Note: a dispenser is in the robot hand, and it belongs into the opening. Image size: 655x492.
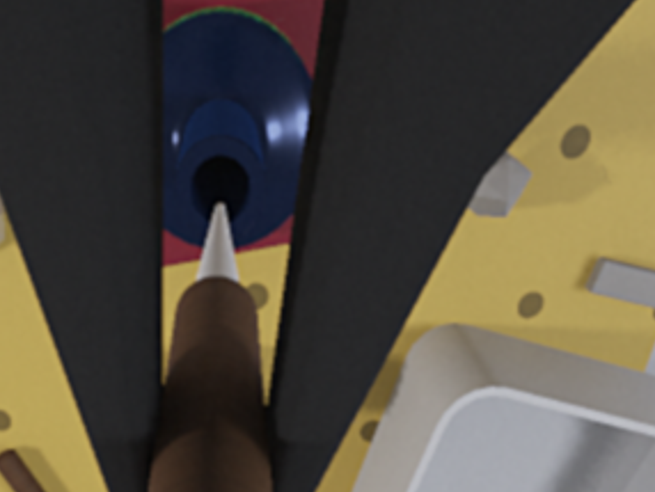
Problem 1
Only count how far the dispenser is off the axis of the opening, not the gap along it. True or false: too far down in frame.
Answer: False

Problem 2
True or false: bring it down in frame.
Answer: True
